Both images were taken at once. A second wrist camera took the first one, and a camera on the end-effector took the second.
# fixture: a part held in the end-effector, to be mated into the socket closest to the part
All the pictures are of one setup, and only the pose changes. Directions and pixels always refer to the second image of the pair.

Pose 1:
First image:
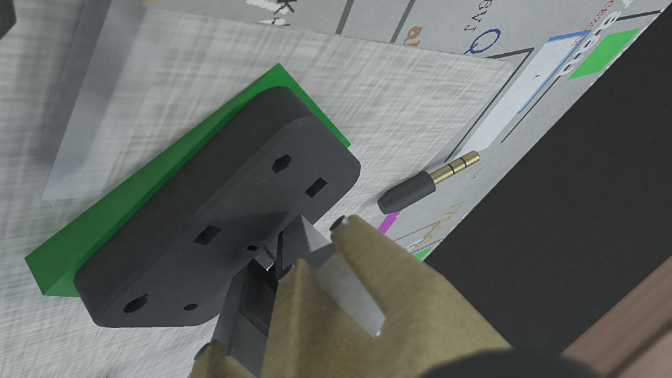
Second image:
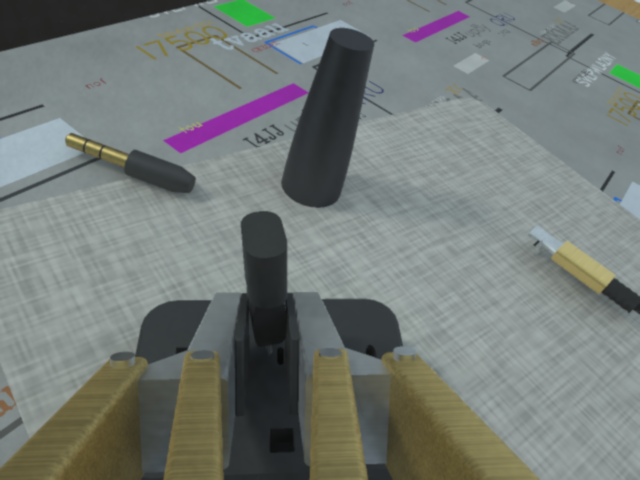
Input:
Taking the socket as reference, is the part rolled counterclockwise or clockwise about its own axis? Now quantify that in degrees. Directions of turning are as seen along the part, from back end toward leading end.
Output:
counterclockwise, 10°
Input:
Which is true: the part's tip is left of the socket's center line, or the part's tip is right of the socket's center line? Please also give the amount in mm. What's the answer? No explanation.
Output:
left, 3.6 mm
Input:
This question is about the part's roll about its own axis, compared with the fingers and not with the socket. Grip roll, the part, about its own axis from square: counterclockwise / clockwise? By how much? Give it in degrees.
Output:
counterclockwise, 9°
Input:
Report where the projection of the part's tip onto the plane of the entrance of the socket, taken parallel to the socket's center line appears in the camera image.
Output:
(268, 352)

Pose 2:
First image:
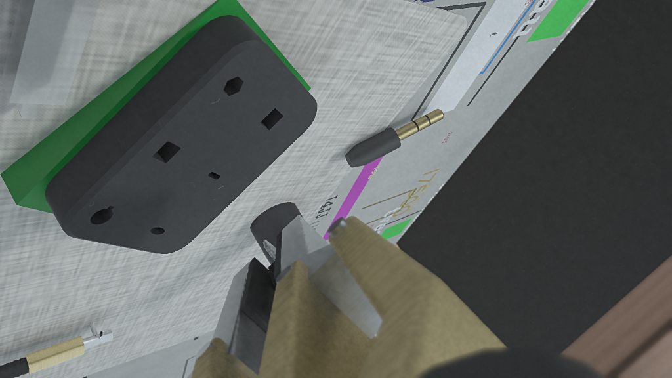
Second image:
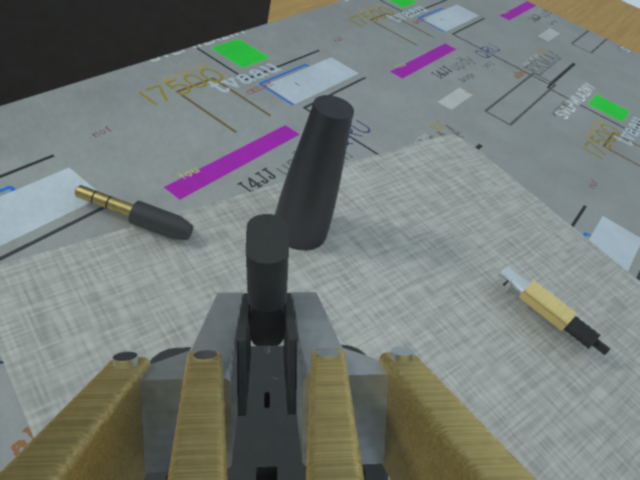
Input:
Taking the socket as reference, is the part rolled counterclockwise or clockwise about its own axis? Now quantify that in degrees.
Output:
0°
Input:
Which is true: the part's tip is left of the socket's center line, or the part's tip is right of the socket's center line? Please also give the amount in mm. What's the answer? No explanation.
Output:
0.0 mm
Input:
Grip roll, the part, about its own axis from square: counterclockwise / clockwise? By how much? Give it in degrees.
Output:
0°
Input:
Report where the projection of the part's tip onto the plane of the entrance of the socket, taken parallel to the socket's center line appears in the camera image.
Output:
(267, 399)

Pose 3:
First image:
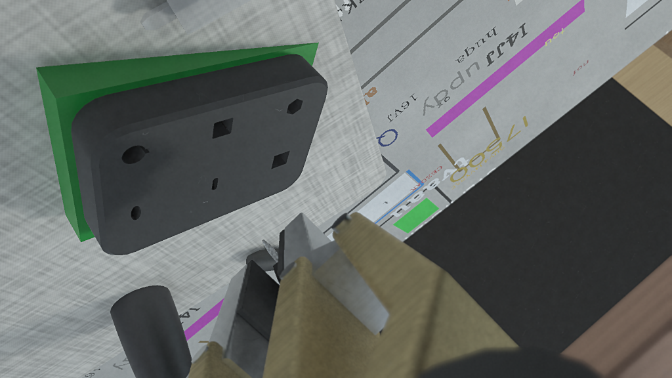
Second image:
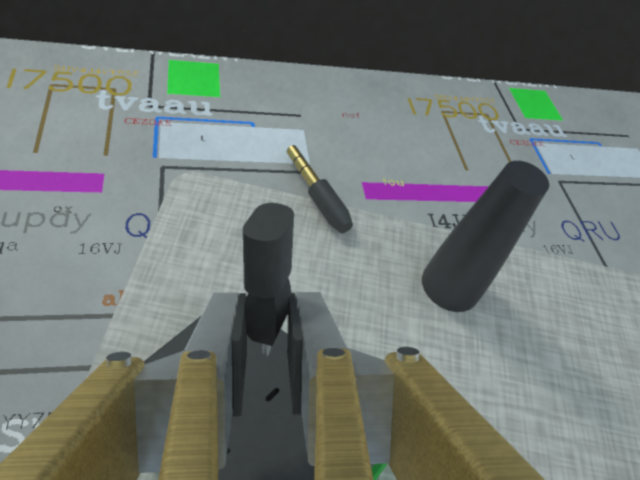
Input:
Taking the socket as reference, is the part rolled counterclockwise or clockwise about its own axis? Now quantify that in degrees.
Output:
counterclockwise, 22°
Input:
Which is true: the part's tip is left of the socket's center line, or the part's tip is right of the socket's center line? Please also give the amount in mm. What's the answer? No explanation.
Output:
left, 2.0 mm
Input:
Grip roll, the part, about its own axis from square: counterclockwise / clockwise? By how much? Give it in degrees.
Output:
clockwise, 21°
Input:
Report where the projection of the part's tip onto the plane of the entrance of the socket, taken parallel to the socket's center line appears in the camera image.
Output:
(266, 400)

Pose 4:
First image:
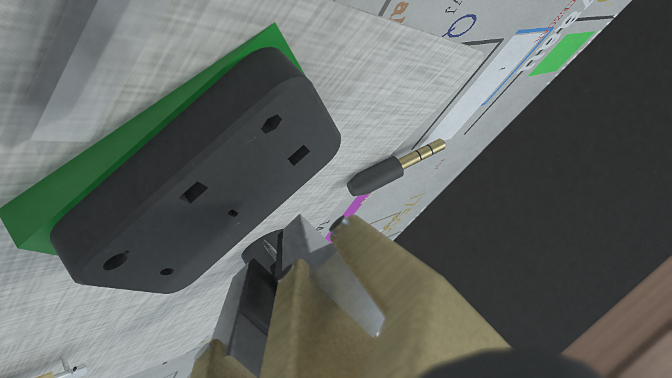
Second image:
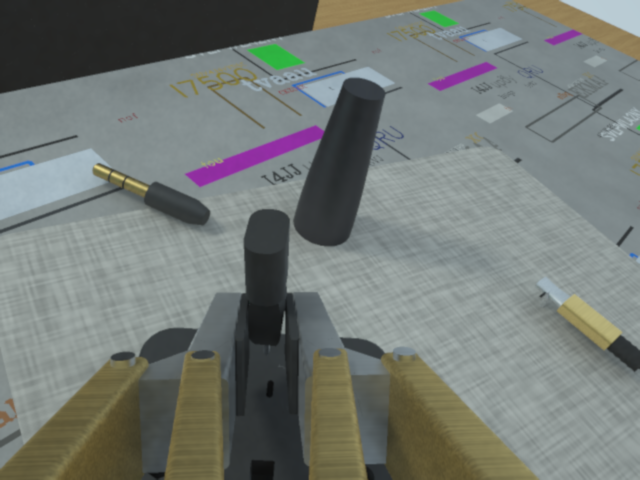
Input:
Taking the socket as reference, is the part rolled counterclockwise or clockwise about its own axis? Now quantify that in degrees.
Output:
clockwise, 3°
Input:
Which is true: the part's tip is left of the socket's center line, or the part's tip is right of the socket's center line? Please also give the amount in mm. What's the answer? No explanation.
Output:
left, 1.0 mm
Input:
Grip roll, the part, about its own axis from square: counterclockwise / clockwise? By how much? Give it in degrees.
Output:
clockwise, 8°
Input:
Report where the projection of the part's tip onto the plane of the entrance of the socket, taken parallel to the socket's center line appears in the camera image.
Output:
(267, 375)

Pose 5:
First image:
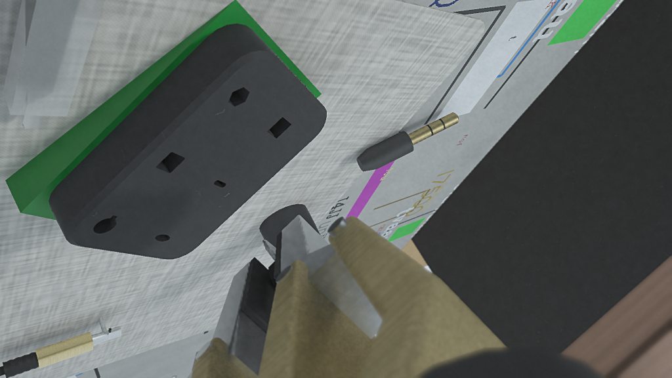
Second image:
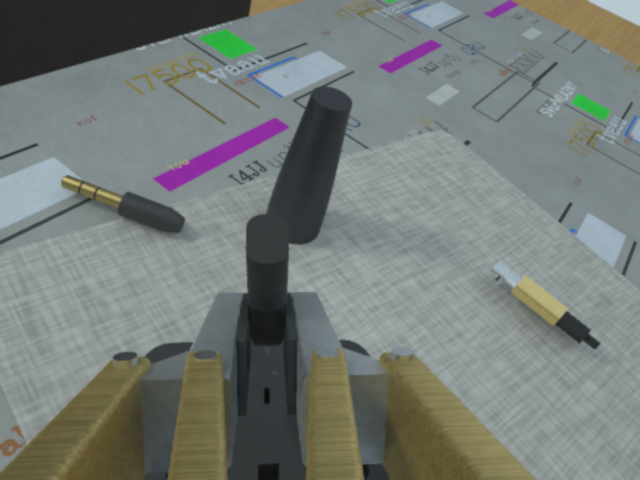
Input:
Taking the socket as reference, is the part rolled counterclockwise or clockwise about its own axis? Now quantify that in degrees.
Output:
clockwise, 1°
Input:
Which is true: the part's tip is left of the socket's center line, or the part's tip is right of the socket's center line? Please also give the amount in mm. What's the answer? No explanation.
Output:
left, 1.0 mm
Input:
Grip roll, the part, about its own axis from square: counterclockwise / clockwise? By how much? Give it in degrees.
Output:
counterclockwise, 1°
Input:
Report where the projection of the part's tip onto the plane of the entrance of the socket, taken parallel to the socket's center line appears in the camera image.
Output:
(264, 393)

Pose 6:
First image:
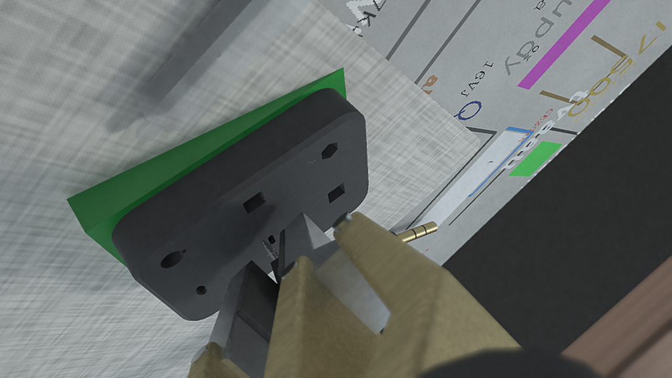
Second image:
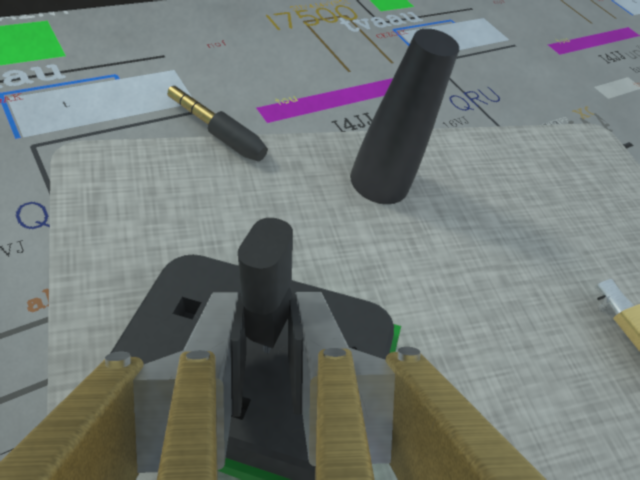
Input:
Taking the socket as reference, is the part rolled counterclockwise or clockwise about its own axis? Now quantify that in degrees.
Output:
clockwise, 4°
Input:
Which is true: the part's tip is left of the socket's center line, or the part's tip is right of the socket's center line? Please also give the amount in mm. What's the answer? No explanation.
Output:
right, 0.2 mm
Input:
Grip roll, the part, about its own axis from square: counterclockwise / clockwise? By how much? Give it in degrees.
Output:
clockwise, 24°
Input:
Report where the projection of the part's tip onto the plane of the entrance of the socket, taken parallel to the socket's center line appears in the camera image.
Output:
(269, 354)
